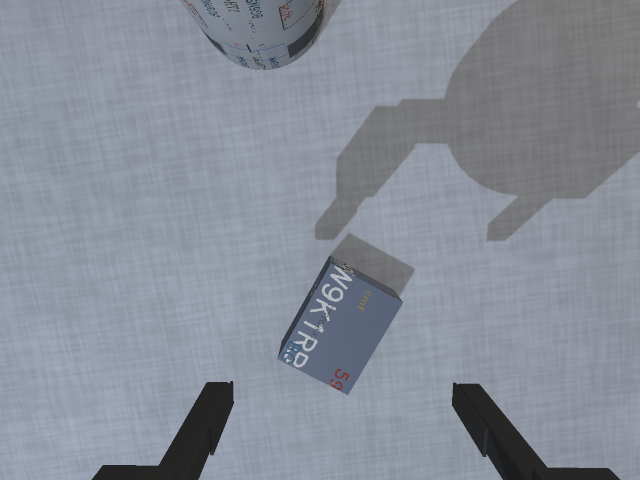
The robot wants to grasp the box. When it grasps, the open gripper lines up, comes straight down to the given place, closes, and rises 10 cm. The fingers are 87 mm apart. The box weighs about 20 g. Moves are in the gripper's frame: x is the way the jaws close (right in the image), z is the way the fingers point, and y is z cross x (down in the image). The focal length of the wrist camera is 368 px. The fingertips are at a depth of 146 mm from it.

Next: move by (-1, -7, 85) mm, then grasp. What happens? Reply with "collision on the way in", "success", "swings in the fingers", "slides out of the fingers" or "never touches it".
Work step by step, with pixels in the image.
Open fingertips: (263, 306) and (402, 307)
Their height above the table: 9 mm
Way in: clear.
The fingers overlap it by 17 mm from their tips.
Width at the pads: 54 mm
Once gripped, the pads press on it about 20° from head-on.
Weight: about 20 g
Center of mass: (338, 323), 10 mm horizontally from the middle of where it's gripped
The pads can hold that.
Answer: success

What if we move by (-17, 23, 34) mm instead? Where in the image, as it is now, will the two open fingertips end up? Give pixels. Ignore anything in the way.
(215, 398) and (390, 399)

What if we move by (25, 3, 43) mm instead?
(301, 352) and (469, 353)

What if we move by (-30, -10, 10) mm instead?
(167, 356) and (374, 358)

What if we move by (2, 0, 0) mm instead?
(239, 392) and (457, 393)

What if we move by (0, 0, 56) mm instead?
(257, 336) and (415, 337)

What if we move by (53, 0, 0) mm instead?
(367, 393) and (585, 394)

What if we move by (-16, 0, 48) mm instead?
(223, 342) and (389, 343)

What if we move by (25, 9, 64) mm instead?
(302, 344) and (453, 345)
